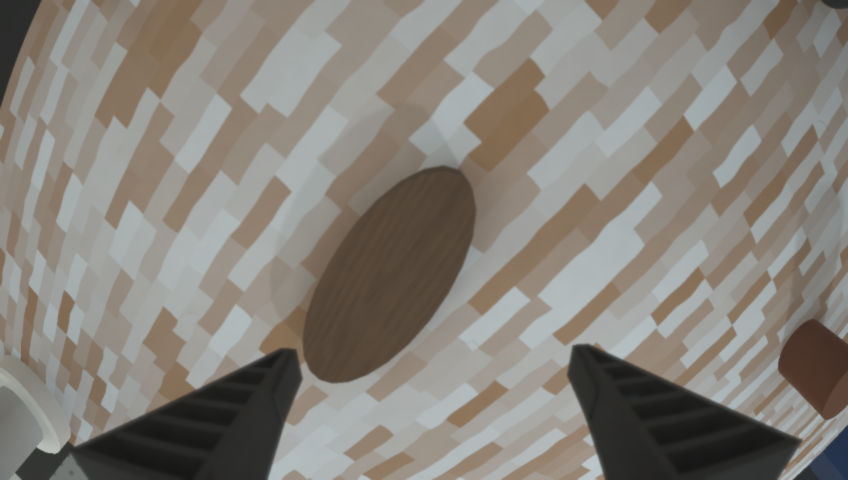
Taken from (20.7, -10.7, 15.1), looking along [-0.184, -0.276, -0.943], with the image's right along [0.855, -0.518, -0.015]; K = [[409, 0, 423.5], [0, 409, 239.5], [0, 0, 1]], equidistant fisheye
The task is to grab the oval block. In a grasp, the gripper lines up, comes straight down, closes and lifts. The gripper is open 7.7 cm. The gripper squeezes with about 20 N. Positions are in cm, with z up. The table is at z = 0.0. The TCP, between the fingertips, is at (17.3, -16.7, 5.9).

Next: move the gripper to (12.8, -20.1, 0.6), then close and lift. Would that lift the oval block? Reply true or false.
false
